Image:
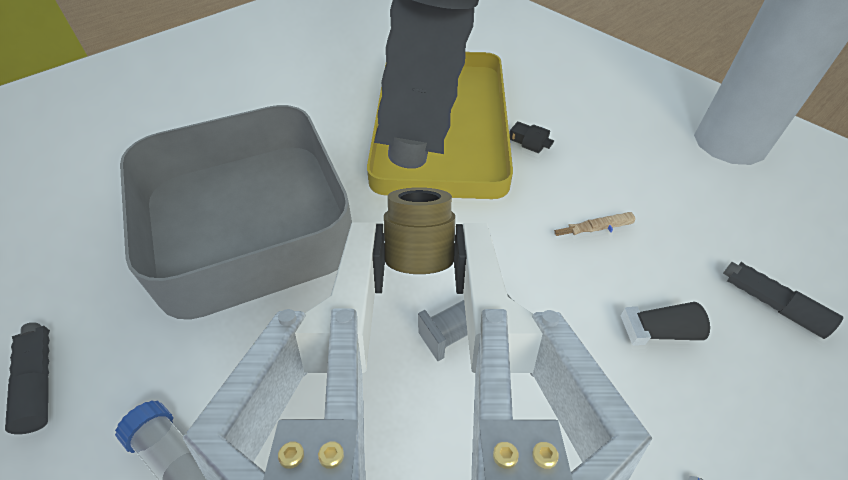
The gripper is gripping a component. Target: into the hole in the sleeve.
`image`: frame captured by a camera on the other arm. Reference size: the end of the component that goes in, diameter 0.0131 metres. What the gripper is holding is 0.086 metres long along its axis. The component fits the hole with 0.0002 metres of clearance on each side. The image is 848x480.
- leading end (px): (406, 158)
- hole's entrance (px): (419, 195)
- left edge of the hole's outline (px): (400, 195)
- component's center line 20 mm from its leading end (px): (416, 102)
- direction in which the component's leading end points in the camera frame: [-0.17, 0.75, 0.64]
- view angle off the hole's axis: 74°
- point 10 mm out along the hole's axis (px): (419, 167)

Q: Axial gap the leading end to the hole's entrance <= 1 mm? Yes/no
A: no
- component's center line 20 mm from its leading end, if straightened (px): (406, 95)
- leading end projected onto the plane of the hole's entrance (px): (407, 196)

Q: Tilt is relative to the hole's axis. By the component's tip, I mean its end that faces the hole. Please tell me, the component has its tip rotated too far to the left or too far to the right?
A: Too far to the left.

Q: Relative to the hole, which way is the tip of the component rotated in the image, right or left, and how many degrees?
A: Left, 9 degrees

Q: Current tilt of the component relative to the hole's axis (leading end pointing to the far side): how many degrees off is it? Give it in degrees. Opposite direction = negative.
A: 20

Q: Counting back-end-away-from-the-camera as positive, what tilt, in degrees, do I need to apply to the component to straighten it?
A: 20 degrees
